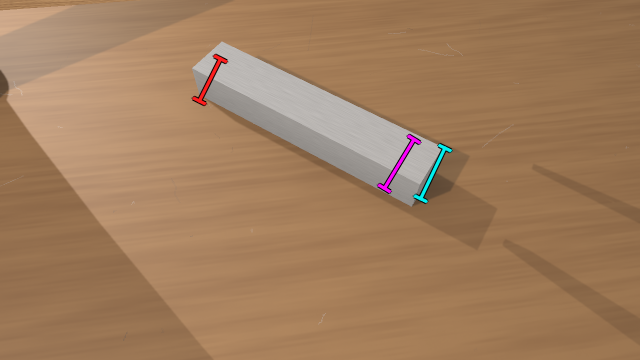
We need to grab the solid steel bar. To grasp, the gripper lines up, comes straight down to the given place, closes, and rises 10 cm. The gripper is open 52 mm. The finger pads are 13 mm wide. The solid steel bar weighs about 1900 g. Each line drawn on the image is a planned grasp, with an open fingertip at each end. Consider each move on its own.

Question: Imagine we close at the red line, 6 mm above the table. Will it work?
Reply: No.

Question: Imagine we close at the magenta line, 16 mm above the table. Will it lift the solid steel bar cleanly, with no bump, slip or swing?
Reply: No
